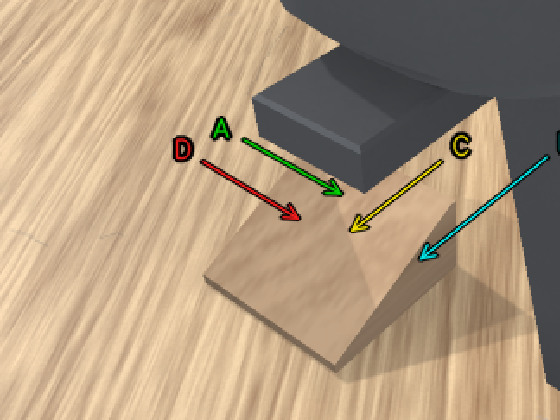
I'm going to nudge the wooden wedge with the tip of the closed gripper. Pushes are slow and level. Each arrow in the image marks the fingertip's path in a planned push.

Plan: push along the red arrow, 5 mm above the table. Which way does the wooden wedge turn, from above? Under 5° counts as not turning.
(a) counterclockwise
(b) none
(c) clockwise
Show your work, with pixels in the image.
The push goes from (202, 161) to (297, 218).
In the image, it goes mostly right.
The center of mass is at (345, 239). Projected to the push's height, it's at (345, 246).
The push's line passes through the center of mass.
Pushing right, through the center of mass, slides it with almost no turn.
Answer: b
